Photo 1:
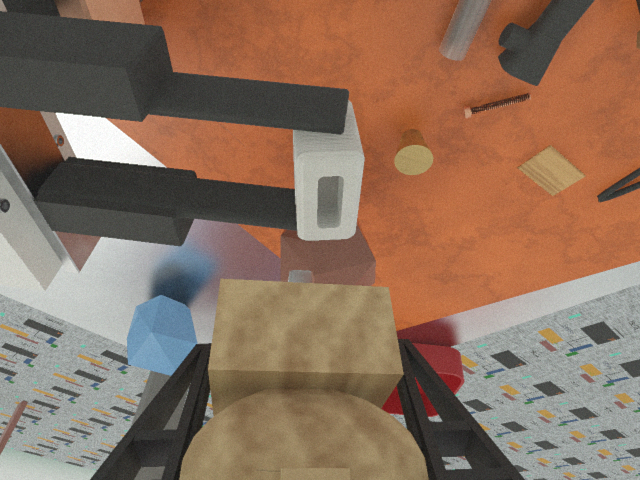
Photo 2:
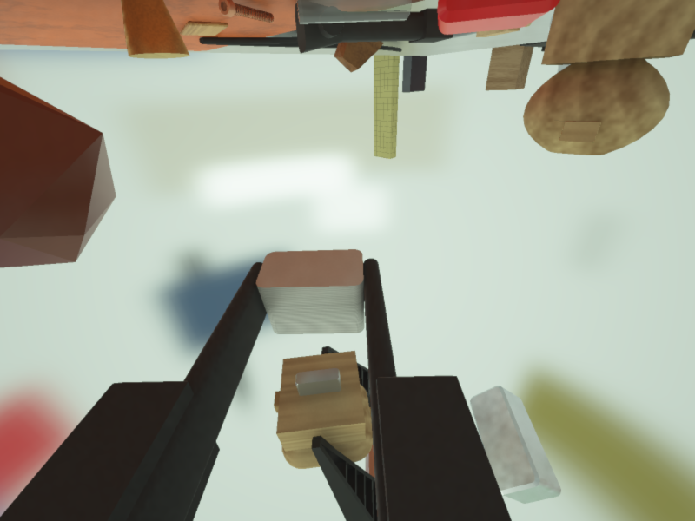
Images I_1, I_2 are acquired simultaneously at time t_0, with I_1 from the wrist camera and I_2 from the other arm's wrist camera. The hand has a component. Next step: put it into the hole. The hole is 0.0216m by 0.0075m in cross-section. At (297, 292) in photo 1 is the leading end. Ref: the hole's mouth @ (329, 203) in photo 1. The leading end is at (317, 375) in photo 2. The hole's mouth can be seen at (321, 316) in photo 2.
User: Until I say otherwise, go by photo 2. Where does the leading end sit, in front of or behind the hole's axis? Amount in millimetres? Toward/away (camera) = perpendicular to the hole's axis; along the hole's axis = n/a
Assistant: 9.6 mm in front
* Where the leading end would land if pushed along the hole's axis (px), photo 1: (293, 214)
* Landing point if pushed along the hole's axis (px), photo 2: (308, 339)
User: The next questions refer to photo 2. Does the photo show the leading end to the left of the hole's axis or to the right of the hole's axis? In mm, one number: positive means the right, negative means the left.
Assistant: -6.7
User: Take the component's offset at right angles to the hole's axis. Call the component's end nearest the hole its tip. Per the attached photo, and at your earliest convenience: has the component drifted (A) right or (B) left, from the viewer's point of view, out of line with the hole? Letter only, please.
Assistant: B
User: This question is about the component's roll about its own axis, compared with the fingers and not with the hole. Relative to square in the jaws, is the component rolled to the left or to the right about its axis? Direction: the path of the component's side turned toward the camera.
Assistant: Right
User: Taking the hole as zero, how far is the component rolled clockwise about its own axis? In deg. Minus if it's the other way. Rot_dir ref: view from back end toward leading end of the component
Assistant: 7
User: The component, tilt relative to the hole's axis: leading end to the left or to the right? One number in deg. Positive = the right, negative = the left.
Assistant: 1
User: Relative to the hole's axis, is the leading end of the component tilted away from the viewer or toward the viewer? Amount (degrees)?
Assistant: 2° away
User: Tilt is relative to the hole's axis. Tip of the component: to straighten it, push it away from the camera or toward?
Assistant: Toward
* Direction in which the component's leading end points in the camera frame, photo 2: [-0.05, -0.78, -0.62]
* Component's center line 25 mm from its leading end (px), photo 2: (323, 402)
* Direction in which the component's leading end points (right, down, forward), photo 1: [-0.04, -0.75, 0.66]
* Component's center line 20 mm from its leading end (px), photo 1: (297, 364)
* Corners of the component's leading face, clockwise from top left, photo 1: (289, 269), (312, 270), (304, 311), (283, 311)
